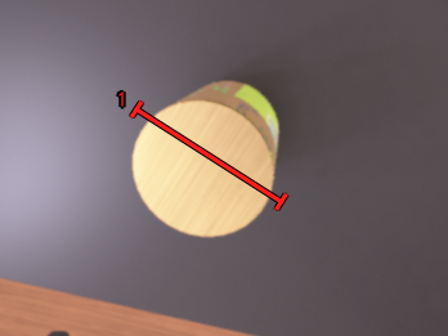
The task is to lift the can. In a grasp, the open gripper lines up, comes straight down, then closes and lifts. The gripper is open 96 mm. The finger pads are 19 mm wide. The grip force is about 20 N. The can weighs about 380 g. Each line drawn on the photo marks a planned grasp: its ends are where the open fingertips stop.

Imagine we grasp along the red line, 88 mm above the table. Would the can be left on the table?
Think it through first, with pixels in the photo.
Open fingertips: (136, 109) and (281, 201)
Way in: clear.
The fingers overlap it by 22 mm from their tips.
Width at the pads: 73 mm
Once gripped, the pads press on it head-on.
Weight: about 380 g
Center of mass: (219, 148), 3 mm horizontally from the middle of where it's gripped
The pads can hold that.
Answer: No
